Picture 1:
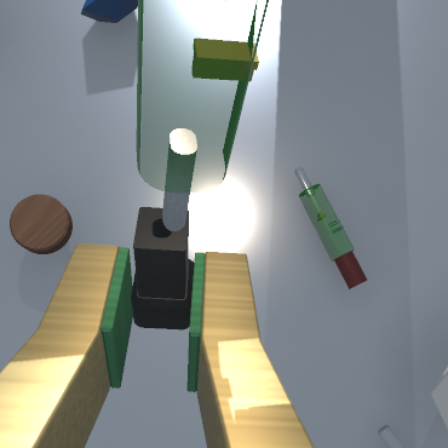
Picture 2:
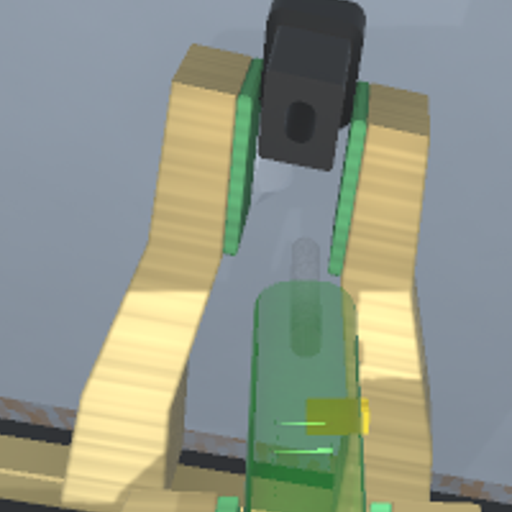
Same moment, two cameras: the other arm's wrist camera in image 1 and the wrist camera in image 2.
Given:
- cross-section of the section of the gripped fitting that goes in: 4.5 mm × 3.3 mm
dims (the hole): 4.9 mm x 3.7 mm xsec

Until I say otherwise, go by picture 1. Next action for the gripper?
Swing the gripped fitting's back end 5° left and 7° away from the camera, pivoting on its tip. Turn it 9° clockwise, as seen from its back end. Shift the gripped fitting 1.9 mm left and 9.9 mm away from the camera. Then slide it straight in.
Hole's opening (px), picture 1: (162, 228)
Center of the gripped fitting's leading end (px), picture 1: (173, 221)
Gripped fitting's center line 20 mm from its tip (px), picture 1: (186, 115)
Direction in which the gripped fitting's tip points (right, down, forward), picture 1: [-0.17, 0.48, 0.86]
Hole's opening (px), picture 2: (300, 122)
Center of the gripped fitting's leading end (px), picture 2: (305, 249)
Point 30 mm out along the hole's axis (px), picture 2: (275, 251)
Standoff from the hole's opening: 11.3 mm
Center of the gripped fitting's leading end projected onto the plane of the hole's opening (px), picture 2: (313, 203)
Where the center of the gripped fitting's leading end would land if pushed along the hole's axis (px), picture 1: (173, 270)

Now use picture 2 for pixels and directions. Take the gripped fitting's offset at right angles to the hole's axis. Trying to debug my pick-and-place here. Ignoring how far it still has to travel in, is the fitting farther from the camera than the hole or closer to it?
Farther

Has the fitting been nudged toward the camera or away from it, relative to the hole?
Away from it
